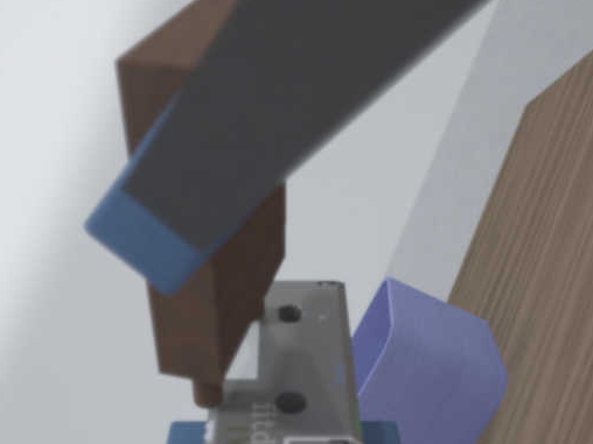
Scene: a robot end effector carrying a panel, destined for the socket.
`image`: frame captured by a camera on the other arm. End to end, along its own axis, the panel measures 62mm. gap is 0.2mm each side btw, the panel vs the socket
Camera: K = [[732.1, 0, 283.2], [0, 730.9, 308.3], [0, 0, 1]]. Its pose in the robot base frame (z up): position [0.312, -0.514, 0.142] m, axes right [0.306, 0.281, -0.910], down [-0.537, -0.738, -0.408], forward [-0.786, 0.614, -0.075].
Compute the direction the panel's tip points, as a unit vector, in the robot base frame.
[-0.91, -0.20, -0.37]
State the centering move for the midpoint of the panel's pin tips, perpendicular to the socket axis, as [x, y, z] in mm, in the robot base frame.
[3.3, 3.5, -9.9]
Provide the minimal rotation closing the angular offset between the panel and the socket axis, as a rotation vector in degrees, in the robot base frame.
[0, 0, 0]
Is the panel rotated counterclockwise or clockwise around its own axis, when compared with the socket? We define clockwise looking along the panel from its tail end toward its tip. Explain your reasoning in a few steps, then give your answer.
Across its tip, its midline runs from [218, 352] to [244, 357]
Matched to the socket, that would run from [218, 355] to [245, 355]
So it's rolled about 16° clockwise
Answer: Clockwise
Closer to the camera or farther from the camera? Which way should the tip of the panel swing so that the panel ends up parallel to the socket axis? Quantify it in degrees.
0°
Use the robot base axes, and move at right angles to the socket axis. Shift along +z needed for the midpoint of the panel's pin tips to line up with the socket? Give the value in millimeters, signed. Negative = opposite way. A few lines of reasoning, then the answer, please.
Move right ≈ 11.0 mm, along [0.29, 0.32, -0.90]
Move farther from the camera ≈ -0.1 mm, along [-0.30, 0.93, 0.23]
z: 11.0 × -0.9 + -0.1 × 0.23 = -9.9 mm
Answer: -9.9
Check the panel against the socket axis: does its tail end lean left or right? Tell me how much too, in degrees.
0°
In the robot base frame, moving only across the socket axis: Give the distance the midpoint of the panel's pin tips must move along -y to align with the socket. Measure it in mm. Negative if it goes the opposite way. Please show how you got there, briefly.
Move right ≈ 11.0 mm, along [0.29, 0.32, -0.90]
Move farther from the camera ≈ -0.1 mm, along [-0.30, 0.93, 0.23]
y: 11.0 × 0.32 + -0.1 × 0.93 = 3.4 mm
Answer: -3.4
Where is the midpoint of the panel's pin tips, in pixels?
[231, 355]
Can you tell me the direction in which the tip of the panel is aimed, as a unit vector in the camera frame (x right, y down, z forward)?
[0.00, 0.79, 0.62]
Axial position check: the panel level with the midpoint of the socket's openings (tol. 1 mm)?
Yes
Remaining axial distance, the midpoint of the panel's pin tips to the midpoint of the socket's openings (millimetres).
0.1 mm
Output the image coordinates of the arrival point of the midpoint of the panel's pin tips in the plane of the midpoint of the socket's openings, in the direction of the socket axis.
[231, 355]
